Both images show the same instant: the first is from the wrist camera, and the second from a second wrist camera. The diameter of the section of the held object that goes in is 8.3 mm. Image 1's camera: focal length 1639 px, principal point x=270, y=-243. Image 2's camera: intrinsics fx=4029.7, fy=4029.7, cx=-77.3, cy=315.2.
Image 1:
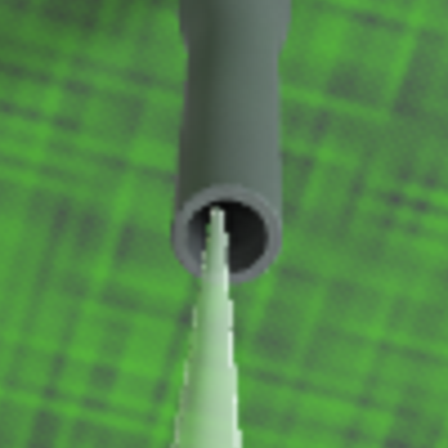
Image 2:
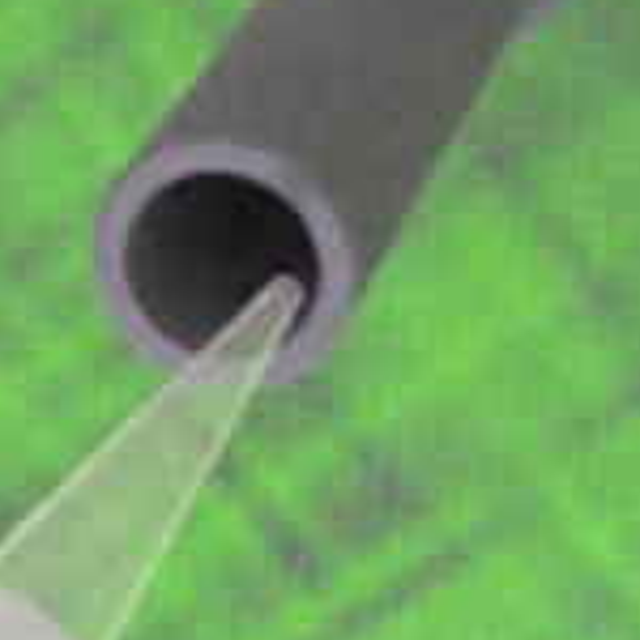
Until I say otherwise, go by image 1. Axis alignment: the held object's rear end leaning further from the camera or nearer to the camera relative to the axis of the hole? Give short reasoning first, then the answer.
If it were straight, the held object would be seen about 31° from end-on
It's seen about 33° from end-on
Its rear end leans 33 - 31 = 2° further from the camera, so its leading end points nearer to the camera
So: further
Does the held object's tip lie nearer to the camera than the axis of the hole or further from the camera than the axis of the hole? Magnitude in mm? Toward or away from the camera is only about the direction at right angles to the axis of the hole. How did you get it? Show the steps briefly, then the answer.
Image 1: leading end at x=217, y=213, hole at x=226, y=237
Image 2: leading end at x=287, y=290, hole at x=221, y=266
Let g be the gap along the axis, d the offset away from image 1's camera, and s the offset to the right in image 1
s ≈ -1.4 mm
In image 1 it looks -3.0 mm out along the axis: 0.52 g + 0.85 d = -3.0
In image 2 it looks 3.8 mm across the axis (right is positive): -1.0 d - 0.07 s = 3.8
Solving: g = 0.3 mm, d = -3.7 mm
So: 3.7 mm nearer
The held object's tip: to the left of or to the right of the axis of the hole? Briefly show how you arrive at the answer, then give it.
Leading end at x=217, y=213, hole at x=226, y=237
Gap along the axis ≈ 0.2 mm
Pushed straight in, it lands at x=217, y=212
Its miss has a component of 10.1 px to the left
Scale that way ≈ 7.46 px/mm
Offset = 10.1 / 7.46 = 1.4 mm
So: left
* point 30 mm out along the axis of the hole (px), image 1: x=221, y=376
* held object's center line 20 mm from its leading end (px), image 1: x=213, y=305
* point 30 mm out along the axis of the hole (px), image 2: x=77, y=480
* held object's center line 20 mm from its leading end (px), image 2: x=189, y=419
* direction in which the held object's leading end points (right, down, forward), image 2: [0.33, -0.33, 0.88]
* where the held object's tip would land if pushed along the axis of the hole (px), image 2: x=288, y=289
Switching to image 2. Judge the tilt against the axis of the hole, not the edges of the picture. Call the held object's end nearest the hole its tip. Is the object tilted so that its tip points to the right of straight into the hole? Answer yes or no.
yes
